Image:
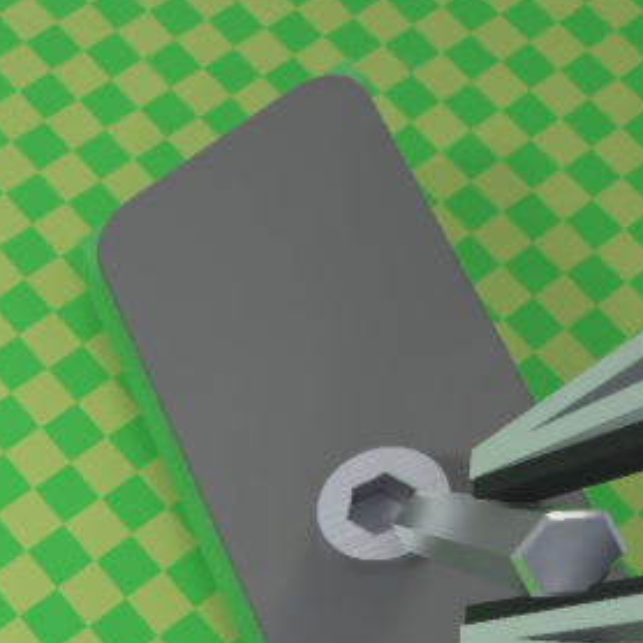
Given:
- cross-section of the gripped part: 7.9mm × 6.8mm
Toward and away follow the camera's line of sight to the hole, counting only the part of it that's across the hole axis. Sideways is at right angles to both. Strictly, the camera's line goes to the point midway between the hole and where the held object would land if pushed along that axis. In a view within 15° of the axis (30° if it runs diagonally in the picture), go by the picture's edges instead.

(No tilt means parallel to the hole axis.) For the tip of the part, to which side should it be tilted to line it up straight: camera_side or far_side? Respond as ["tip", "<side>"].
["tip", "camera_side"]
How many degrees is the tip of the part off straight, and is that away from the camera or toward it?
15°, away from the camera
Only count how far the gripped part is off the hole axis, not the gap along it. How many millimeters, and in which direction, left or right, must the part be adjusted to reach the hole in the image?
5.7 mm, left
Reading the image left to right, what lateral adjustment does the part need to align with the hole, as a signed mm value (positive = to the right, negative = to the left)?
-5.7 mm
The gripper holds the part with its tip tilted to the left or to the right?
The tip is tilted to the left.
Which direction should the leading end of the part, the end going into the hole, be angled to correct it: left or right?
right
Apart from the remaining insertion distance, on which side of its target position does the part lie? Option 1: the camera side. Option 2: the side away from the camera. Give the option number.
1
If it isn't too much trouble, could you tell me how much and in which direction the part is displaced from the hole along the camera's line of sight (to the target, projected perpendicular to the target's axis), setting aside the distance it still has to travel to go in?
1.6 mm toward the camera
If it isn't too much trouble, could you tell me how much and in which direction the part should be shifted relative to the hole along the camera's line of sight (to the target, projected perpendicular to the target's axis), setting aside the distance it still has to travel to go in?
1.6 mm away from the camera
